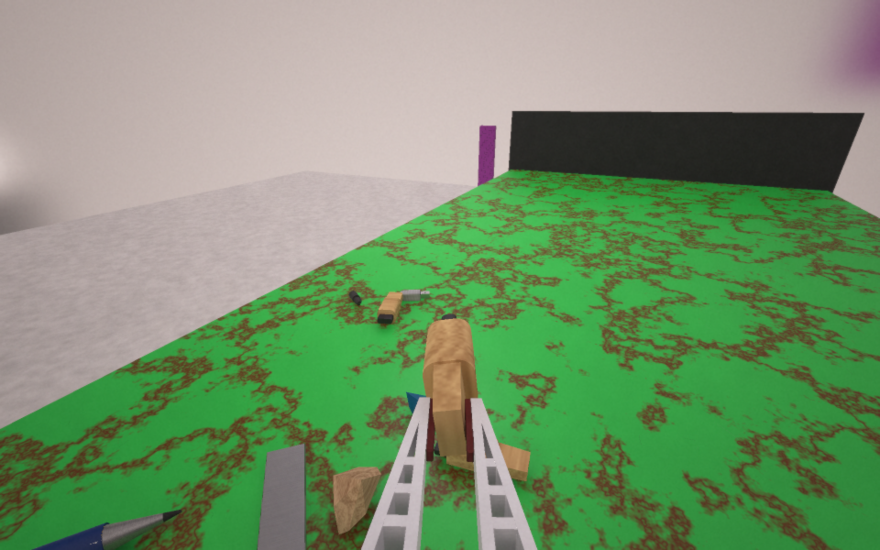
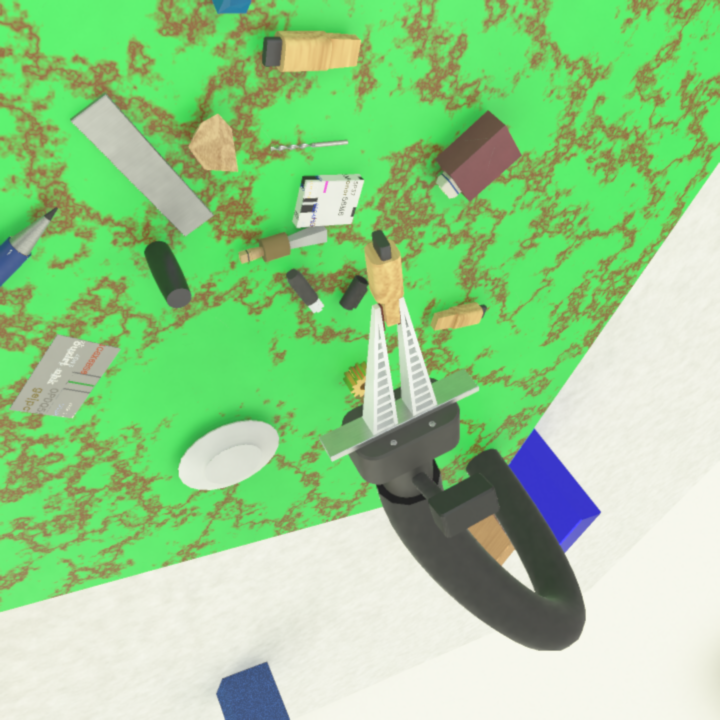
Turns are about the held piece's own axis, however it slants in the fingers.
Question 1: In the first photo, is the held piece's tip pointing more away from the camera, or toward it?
away
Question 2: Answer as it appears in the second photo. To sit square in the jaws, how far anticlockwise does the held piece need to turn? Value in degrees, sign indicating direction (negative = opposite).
8
